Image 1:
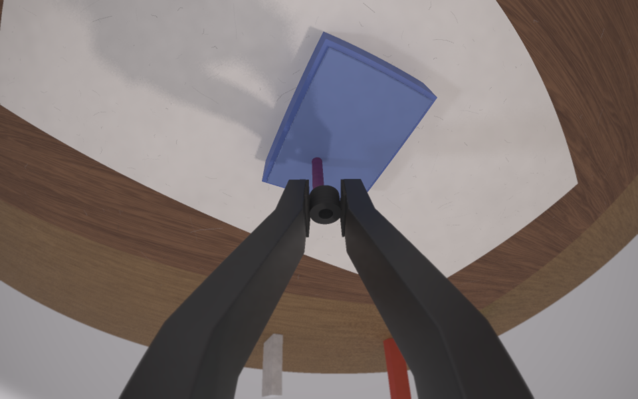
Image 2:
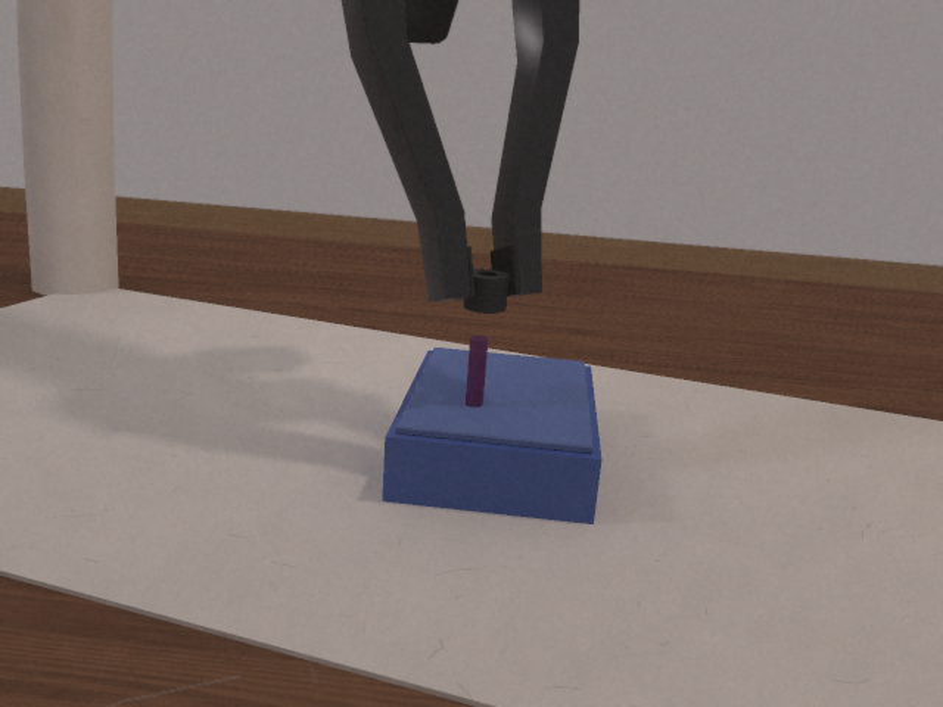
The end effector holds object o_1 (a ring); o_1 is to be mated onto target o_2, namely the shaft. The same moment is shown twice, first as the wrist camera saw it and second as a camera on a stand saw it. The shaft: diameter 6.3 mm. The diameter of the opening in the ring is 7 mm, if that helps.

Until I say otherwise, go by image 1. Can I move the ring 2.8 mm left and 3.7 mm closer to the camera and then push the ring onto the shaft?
No. That move goes the wrong way. Shift the ring 2.8 mm left and 3.7 mm farther from the camera. Then push it straight on.
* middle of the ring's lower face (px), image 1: (324, 195)
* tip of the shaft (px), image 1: (318, 188)
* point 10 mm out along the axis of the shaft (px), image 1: (319, 201)
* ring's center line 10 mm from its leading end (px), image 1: (325, 210)
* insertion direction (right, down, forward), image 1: [-0.04, -0.70, 0.71]
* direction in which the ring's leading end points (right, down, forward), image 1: [-0.04, -0.70, 0.71]
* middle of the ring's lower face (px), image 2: (484, 308)
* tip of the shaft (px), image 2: (479, 338)
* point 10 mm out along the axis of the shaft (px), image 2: (481, 310)
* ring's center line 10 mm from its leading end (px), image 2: (486, 280)
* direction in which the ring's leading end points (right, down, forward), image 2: [-0.07, 0.95, 0.30]
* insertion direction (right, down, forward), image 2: [-0.07, 0.95, 0.30]
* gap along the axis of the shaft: 9.7 mm
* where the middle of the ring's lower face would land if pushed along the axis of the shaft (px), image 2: (482, 335)
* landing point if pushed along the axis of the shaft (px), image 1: (323, 183)
